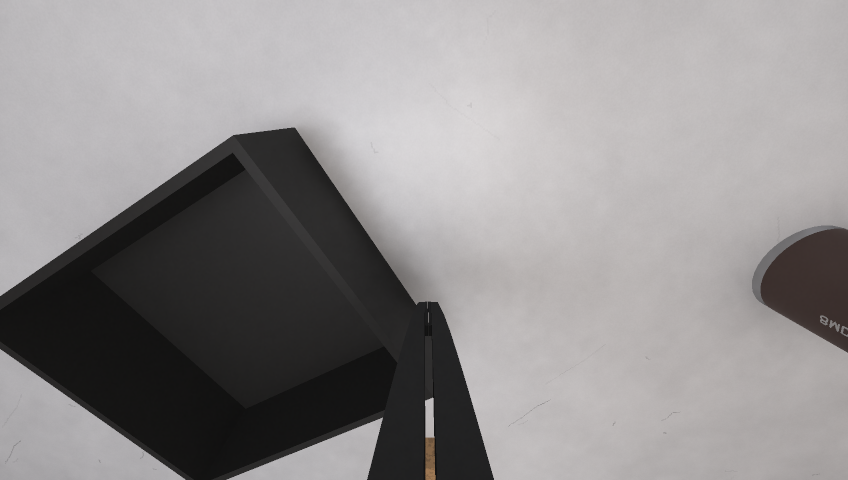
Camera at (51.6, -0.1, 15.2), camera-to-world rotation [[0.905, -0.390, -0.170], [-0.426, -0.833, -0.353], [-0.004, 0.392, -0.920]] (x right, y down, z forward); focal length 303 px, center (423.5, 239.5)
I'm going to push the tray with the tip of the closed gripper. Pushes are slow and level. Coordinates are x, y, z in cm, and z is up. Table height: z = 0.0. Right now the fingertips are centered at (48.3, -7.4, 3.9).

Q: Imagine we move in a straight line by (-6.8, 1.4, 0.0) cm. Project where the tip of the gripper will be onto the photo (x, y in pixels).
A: (283, 335)

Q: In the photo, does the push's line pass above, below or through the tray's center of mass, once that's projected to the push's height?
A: Through it

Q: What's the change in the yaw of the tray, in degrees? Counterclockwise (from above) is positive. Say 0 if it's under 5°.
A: 0
